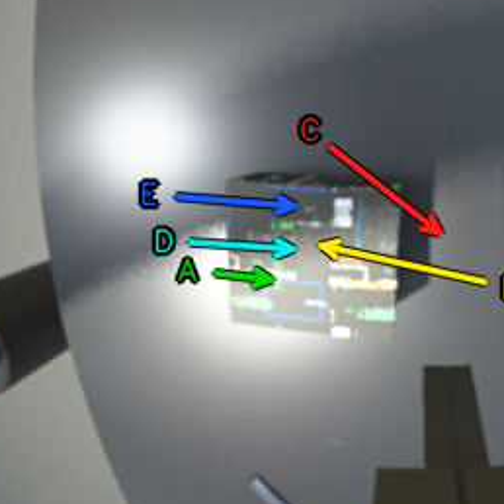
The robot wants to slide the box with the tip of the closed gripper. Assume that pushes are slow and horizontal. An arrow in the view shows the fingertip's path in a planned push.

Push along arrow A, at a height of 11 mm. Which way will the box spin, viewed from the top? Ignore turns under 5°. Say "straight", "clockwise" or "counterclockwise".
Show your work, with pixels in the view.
The push goes from (215, 273) to (270, 279).
In the view, it goes mostly right.
The center of mass is at (318, 249). Projected to the push's height, it's at (323, 243).
The push's line passes below the center of mass.
Pushing right, below the center of mass, turns it counterclockwise.
Answer: counterclockwise
